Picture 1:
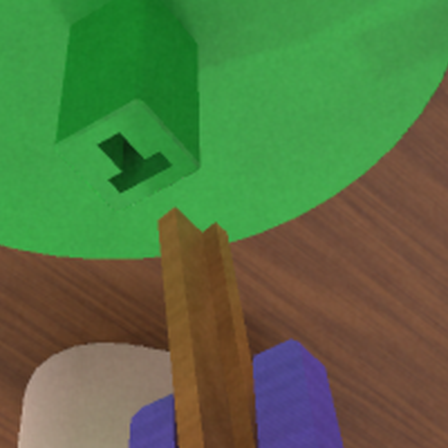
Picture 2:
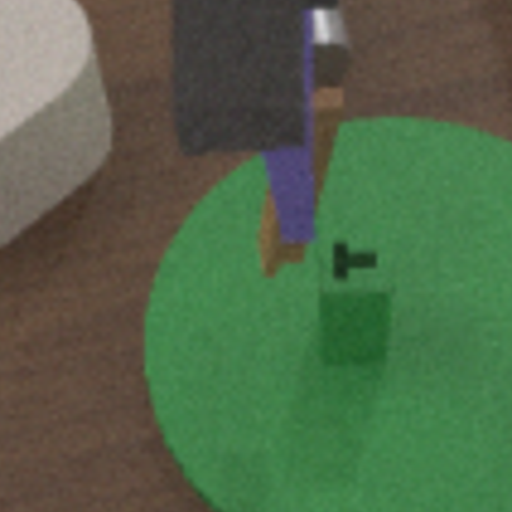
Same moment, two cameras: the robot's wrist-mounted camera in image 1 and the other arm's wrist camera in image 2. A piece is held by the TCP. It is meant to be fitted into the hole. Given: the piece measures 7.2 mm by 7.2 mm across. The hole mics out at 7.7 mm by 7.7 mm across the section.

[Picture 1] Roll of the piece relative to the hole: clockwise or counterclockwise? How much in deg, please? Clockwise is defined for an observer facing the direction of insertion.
counterclockwise, 6°
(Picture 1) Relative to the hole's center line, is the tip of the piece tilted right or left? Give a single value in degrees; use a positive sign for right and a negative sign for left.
-3
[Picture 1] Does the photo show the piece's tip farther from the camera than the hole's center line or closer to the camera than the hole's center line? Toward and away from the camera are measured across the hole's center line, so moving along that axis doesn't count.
farther
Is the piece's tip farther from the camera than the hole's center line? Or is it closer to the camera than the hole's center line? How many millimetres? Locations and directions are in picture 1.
farther, 10.7 mm
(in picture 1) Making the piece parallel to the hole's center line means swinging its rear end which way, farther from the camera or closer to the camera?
farther
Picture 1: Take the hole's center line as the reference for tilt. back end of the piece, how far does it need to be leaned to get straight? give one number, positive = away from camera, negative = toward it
+12°
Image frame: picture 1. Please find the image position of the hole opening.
(127, 159)
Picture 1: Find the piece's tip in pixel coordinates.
(185, 232)
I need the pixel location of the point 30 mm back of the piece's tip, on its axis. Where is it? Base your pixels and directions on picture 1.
(207, 392)
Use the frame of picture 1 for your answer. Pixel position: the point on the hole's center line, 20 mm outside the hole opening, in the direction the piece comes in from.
(120, 283)
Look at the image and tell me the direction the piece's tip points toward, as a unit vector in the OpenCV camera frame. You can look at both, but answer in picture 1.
[-0.05, -0.38, 0.92]
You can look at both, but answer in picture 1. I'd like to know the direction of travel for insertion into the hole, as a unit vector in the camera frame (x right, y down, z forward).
[0.02, -0.56, 0.83]
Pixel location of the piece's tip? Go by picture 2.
(281, 256)
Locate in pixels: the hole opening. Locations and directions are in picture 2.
(354, 259)
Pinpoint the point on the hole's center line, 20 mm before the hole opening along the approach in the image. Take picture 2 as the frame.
(356, 188)
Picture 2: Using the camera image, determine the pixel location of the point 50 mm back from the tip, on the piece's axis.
(315, 105)
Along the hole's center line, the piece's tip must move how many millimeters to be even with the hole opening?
0.8 mm
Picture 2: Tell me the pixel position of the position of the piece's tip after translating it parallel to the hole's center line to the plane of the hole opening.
(281, 259)
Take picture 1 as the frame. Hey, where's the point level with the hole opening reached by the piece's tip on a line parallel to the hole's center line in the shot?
(185, 227)
